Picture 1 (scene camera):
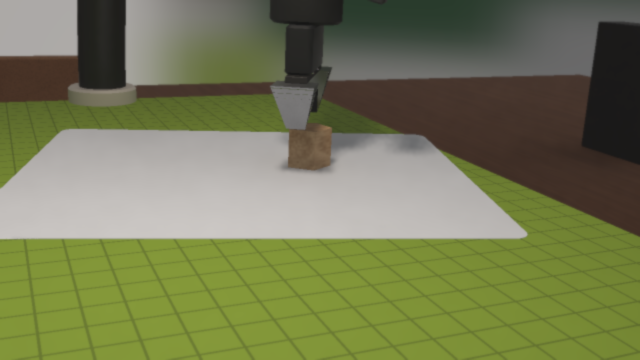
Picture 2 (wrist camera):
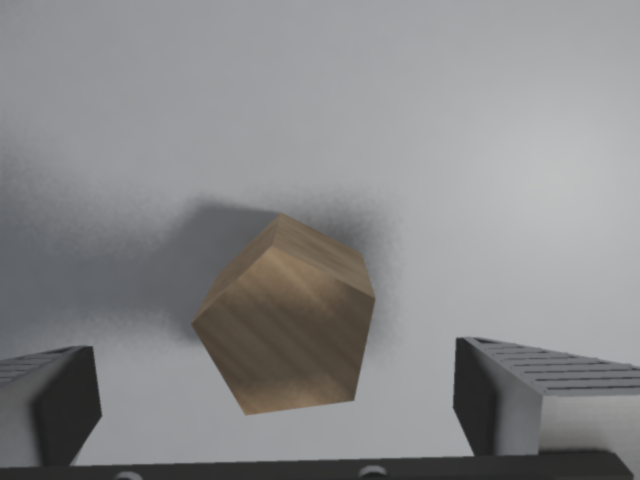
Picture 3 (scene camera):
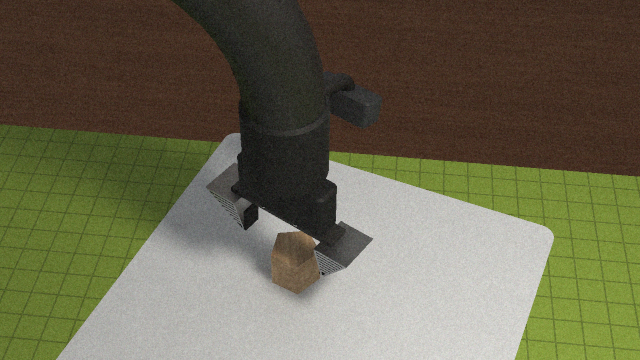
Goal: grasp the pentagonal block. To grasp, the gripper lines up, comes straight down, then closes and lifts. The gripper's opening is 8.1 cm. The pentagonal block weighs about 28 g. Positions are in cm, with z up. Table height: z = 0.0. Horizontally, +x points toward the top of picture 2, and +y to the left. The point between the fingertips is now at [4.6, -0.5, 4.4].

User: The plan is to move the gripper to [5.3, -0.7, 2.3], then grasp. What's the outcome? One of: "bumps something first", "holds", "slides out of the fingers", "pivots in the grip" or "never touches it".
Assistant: holds

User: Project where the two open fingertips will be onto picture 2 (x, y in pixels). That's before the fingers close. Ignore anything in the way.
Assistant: [135, 316] and [443, 309]

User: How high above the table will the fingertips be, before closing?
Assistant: 2.3 cm

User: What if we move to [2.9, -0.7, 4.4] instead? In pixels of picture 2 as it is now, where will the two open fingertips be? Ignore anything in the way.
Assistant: [115, 449] and [459, 441]

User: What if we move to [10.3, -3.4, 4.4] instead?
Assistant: [215, 129] and [614, 120]
